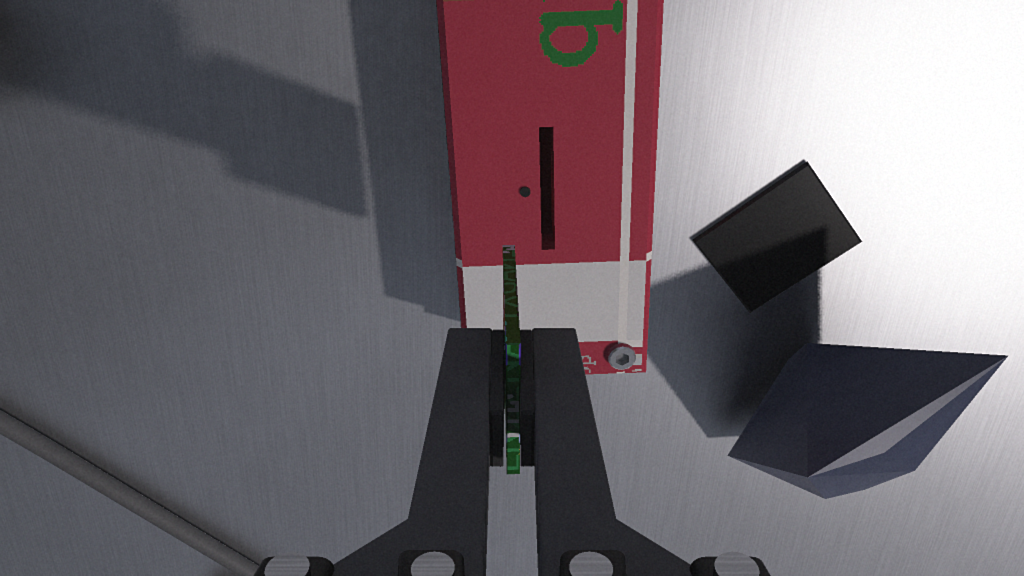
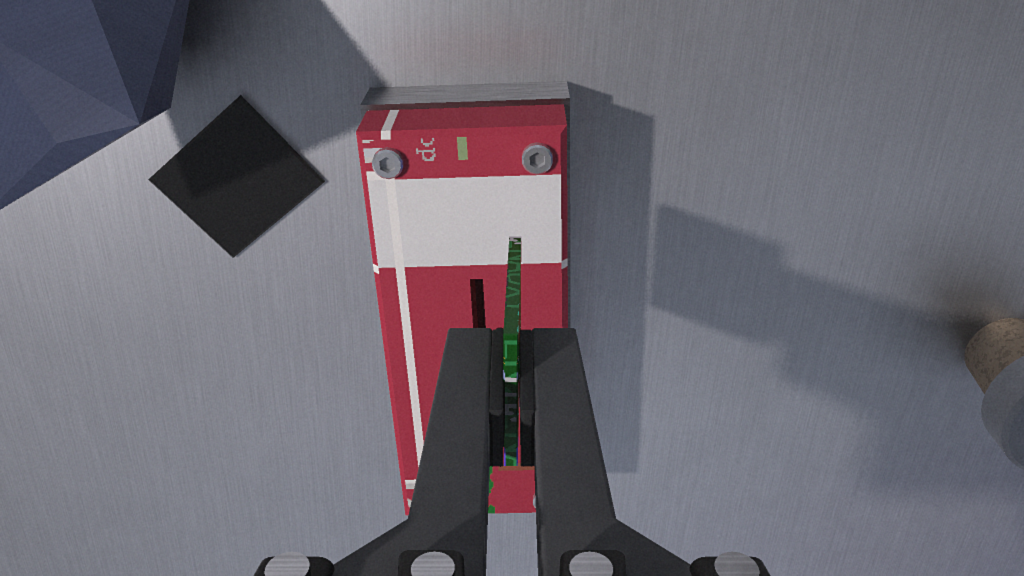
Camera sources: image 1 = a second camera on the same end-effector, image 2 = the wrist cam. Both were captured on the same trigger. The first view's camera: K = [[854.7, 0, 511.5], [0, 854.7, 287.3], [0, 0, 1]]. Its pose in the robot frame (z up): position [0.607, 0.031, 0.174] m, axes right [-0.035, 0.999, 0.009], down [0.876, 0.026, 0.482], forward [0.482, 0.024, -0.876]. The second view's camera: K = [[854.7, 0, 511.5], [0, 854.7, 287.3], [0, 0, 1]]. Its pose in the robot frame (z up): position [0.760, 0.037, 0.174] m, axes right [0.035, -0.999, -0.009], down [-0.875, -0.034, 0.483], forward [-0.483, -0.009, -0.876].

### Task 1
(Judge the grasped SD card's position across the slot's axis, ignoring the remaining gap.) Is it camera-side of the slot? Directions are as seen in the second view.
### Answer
Yes.
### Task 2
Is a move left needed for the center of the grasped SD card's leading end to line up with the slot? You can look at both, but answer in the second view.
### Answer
yes
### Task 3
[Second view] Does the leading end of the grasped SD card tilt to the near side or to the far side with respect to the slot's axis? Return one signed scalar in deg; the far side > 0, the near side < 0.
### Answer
0
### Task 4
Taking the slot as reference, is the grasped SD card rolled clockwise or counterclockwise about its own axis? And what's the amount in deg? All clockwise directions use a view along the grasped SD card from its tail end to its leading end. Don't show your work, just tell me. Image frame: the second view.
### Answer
clockwise, 2°
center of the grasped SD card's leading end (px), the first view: (508, 304)
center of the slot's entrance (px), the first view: (547, 190)
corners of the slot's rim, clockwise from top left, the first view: (538, 127), (553, 126), (555, 249), (541, 250)
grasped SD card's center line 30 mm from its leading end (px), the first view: (512, 404)
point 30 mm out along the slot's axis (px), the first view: (555, 264)
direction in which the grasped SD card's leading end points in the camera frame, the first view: [-0.02, -0.48, 0.88]
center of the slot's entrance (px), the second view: (479, 331)
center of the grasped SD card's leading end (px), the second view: (515, 296)
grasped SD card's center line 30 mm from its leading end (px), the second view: (511, 395)
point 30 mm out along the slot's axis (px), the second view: (472, 423)
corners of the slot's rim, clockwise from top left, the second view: (469, 279), (482, 278), (489, 381), (476, 381)
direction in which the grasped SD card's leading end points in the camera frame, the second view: [0.02, -0.48, 0.88]
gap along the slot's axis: 14.1 mm
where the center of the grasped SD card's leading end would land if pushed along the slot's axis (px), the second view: (515, 260)
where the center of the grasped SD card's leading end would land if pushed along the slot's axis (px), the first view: (508, 268)
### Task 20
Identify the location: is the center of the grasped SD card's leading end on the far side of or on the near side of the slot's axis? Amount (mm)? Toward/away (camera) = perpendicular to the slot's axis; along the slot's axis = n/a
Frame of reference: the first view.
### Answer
far side, 15.8 mm
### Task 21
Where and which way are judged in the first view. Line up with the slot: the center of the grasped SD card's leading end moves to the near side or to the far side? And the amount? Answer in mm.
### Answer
near side, 15.8 mm
